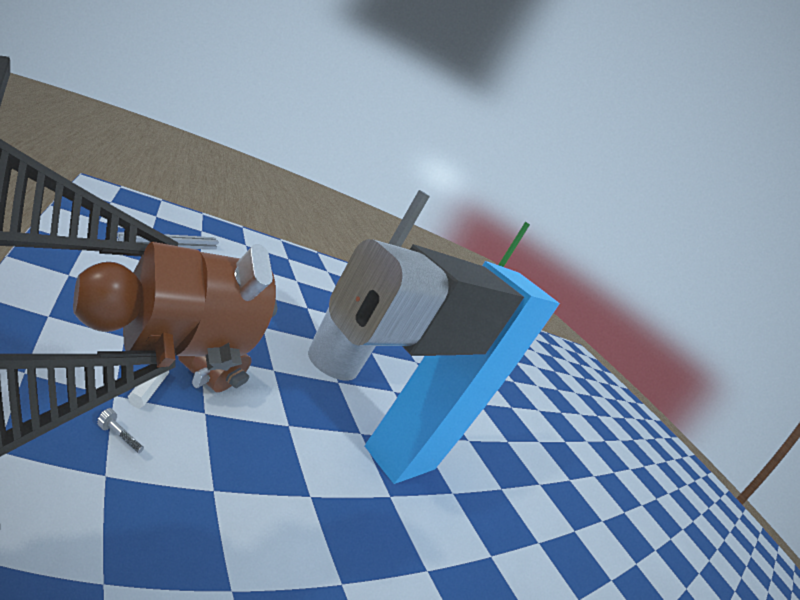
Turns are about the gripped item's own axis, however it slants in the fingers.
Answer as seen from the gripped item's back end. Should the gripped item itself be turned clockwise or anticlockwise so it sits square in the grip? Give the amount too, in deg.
clockwise, 26°
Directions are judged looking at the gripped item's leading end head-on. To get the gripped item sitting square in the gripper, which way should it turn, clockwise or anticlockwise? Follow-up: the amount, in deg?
anticlockwise, 26°
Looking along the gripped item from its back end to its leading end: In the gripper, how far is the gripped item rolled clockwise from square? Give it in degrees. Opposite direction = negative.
-26
